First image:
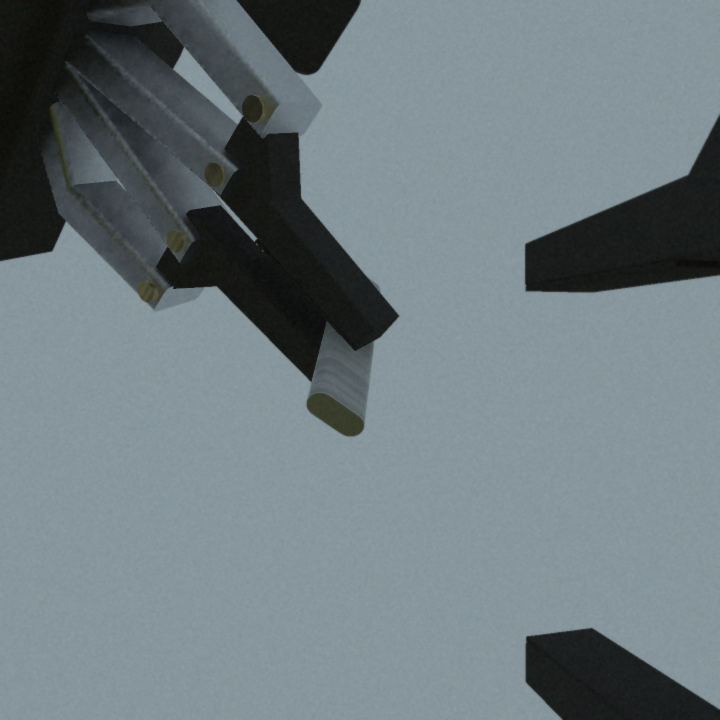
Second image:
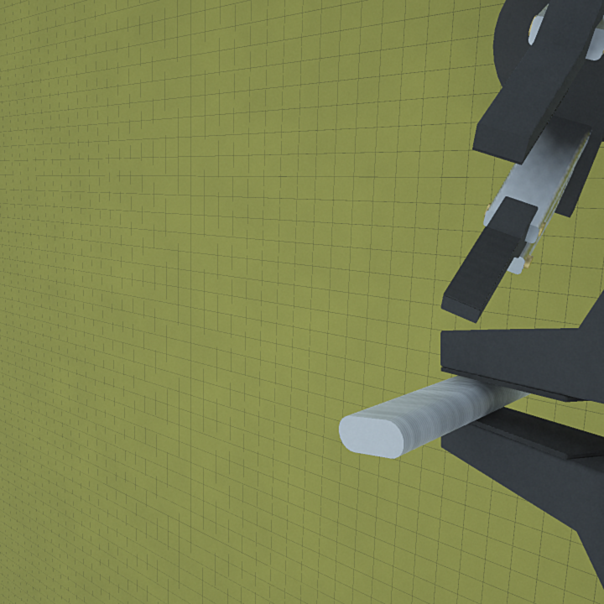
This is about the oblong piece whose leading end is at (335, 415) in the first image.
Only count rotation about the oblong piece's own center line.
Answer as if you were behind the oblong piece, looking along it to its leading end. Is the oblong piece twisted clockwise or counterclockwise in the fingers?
Counterclockwise
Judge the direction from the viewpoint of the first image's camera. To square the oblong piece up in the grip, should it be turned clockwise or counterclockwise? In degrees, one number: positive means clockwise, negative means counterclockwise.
-4
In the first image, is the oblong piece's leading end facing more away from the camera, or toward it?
Toward
